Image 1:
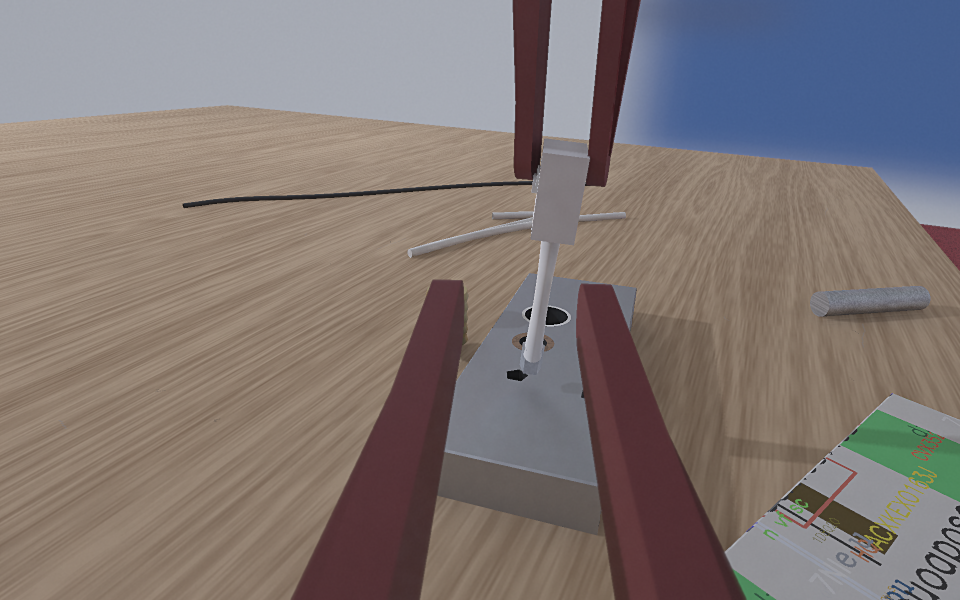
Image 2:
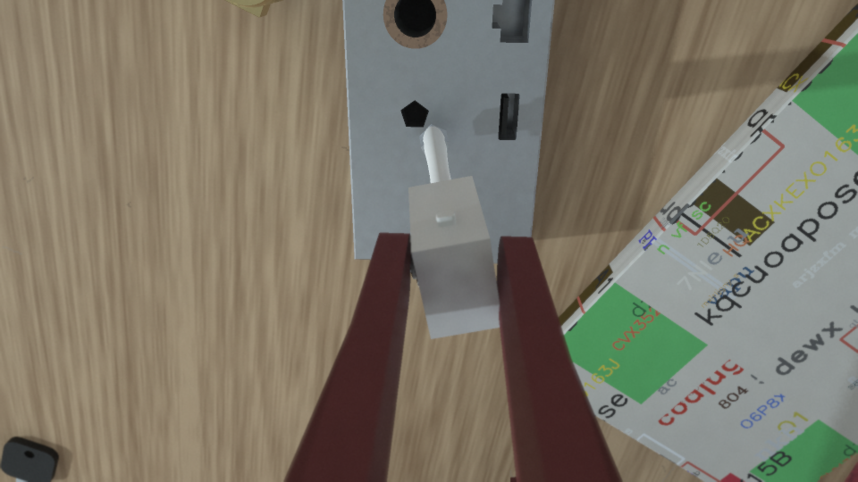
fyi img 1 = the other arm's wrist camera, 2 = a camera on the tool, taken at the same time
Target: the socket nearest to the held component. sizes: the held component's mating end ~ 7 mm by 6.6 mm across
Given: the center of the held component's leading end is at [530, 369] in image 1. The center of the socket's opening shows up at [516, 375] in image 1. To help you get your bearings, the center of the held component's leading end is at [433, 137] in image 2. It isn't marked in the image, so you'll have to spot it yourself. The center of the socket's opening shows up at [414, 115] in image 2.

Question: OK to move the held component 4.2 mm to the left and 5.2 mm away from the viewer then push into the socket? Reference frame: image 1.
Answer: Not yet. Swing the held component's rear end 4° to the left and 4° away from the viewer, pivoting on its tip. Roll it 11° clockwise, as seen from its rear end. Then make that move, and push it straight in.
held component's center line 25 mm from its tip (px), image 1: [541, 300]
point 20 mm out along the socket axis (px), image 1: [519, 320]
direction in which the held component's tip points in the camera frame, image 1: [-0.10, 0.88, 0.46]
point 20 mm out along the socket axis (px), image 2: [409, 135]
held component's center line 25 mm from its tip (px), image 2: [439, 174]
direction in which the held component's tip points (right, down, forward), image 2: [-0.04, -0.49, 0.87]
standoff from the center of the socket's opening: 5.7 mm
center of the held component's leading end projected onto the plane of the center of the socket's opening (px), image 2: [434, 131]
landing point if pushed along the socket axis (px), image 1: [528, 384]
